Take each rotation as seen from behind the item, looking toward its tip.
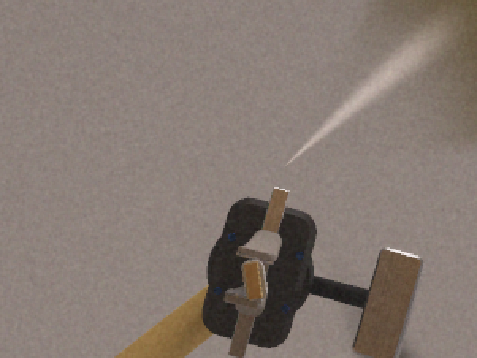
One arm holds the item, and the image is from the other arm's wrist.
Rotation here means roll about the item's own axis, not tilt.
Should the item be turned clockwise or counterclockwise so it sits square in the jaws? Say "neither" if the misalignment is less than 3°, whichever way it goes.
counterclockwise
